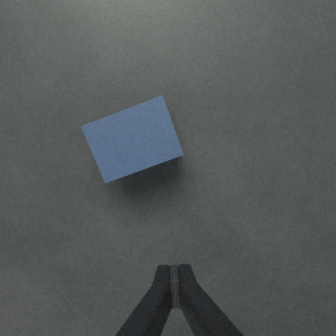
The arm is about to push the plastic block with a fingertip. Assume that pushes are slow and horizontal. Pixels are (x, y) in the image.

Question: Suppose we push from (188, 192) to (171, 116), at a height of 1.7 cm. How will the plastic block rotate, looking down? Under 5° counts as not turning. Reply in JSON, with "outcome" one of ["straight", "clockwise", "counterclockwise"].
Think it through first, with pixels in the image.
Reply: In the image, it goes mostly up.
The center of mass is at (136, 137).
The push's line passes right of the center of mass.
Pushing up, right of the center of mass, turns it counterclockwise.
Answer: {"outcome": "counterclockwise"}
